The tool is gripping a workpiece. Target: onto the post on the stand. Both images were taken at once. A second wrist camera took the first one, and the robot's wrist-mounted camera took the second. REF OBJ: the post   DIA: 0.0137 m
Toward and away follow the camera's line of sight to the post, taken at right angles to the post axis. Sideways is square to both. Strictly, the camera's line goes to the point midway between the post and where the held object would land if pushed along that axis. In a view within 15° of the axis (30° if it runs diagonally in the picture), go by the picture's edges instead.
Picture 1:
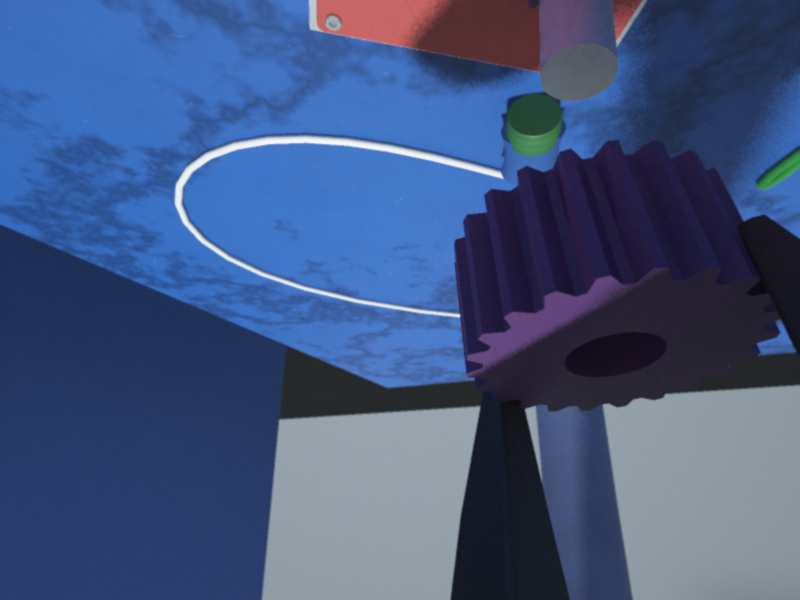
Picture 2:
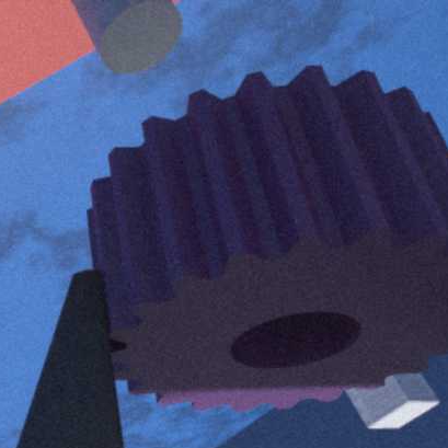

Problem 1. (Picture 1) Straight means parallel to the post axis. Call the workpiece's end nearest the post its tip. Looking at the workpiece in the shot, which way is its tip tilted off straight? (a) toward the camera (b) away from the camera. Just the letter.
b
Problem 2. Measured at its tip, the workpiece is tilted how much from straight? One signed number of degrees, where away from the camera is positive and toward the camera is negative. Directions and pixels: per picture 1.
+9°
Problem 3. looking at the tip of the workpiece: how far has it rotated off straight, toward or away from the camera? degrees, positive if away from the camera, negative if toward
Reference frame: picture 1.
+9°
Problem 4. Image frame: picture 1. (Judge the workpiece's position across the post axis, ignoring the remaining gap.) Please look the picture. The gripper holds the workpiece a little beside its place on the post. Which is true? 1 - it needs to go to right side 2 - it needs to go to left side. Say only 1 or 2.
1
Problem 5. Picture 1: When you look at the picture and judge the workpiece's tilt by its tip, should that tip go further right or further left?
The tip should go further right.
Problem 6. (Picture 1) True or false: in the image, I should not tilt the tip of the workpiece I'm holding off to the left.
True
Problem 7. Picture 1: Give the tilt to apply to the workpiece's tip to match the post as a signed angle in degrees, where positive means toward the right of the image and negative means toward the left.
+10°
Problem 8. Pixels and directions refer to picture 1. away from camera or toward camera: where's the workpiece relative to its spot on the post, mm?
away from camera, 2.0 mm
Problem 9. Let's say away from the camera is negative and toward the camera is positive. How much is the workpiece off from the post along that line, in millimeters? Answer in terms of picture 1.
-2.0 mm
